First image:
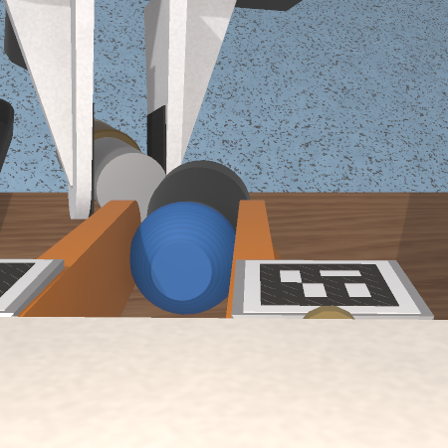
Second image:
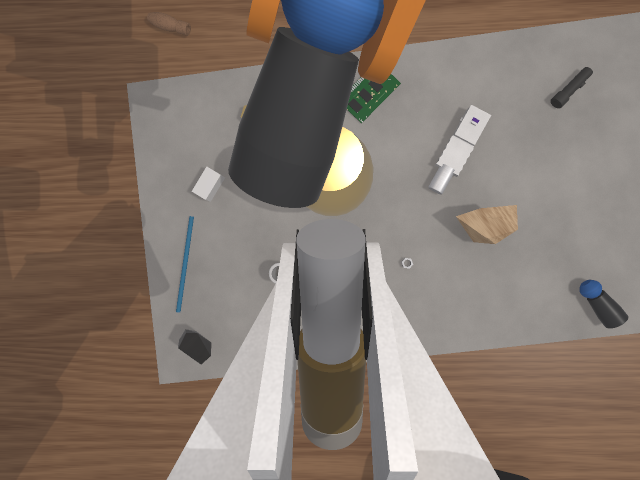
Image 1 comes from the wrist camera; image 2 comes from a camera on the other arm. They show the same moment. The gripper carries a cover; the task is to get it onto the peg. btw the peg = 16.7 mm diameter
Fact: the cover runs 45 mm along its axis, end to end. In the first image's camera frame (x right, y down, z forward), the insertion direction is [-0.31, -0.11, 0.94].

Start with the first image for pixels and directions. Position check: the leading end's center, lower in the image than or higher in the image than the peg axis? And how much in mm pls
Lower, 2.5 mm
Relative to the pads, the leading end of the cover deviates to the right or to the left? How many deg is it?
0°
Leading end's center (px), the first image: (202, 208)
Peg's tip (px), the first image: (132, 188)
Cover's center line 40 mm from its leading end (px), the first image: (184, 262)
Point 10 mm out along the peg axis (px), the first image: (141, 196)
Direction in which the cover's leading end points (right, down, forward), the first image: [0.04, -0.14, 0.99]
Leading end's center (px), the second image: (274, 181)
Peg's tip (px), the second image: (330, 237)
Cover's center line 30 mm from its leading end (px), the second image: (318, 45)
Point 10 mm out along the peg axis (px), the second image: (330, 202)
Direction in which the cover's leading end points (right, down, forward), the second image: [-0.33, 0.78, 0.53]
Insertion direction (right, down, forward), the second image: [0.02, 0.81, 0.59]
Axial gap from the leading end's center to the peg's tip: 14.4 mm
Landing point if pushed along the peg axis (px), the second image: (279, 233)
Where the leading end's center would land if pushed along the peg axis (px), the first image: (185, 196)
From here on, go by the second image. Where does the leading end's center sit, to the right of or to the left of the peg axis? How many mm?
Left, 12.4 mm
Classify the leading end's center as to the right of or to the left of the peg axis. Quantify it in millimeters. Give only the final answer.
Left, 12.4 mm
